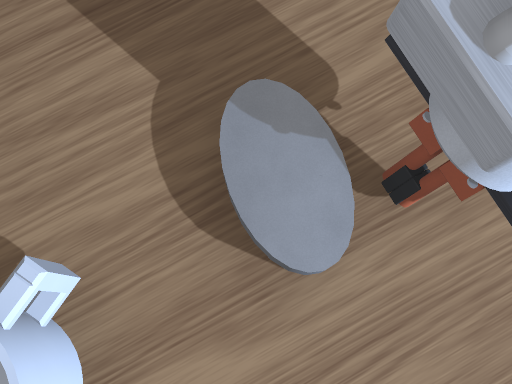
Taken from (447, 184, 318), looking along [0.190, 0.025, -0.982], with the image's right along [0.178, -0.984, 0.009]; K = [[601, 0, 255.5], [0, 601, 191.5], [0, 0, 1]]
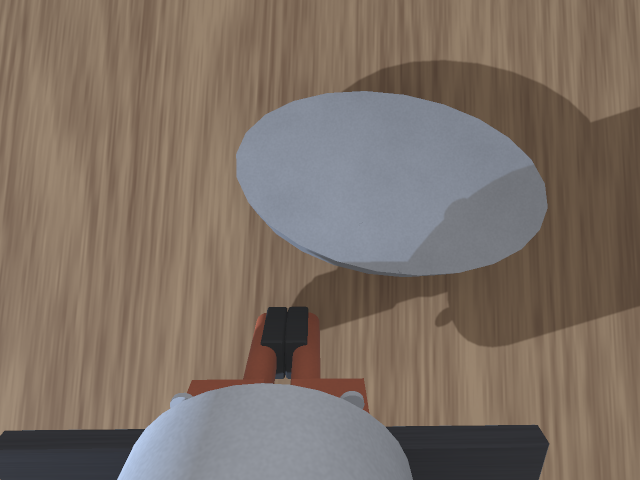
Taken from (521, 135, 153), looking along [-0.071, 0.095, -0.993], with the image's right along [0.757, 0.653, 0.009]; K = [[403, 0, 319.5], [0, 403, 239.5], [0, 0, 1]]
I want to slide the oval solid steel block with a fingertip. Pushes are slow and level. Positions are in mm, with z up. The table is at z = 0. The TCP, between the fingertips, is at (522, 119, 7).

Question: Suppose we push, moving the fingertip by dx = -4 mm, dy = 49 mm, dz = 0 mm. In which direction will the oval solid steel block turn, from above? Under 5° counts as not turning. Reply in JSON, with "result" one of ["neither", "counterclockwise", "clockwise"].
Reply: {"result": "neither"}
